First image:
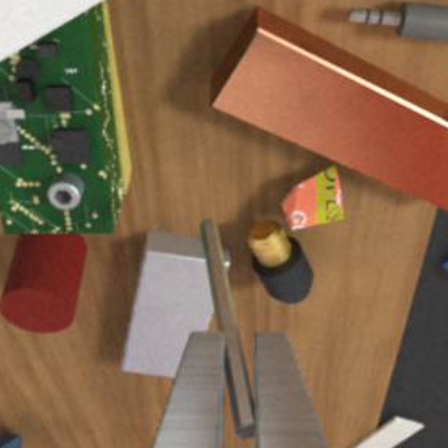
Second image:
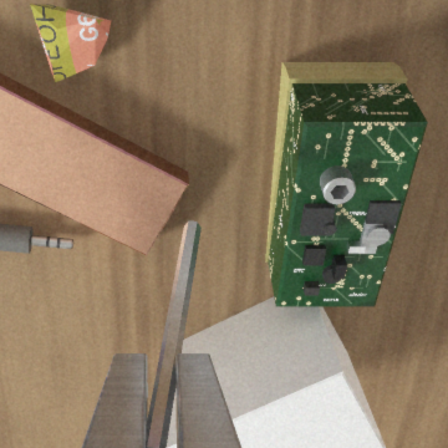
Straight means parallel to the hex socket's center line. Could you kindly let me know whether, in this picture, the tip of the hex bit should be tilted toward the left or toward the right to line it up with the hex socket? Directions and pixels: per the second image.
The tip should be tilted toward the left.

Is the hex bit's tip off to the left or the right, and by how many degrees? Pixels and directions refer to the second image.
The right, 8°

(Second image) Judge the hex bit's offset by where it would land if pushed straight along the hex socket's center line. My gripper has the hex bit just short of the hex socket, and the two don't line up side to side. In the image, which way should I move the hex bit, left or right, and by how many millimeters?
Right, 37.7 mm
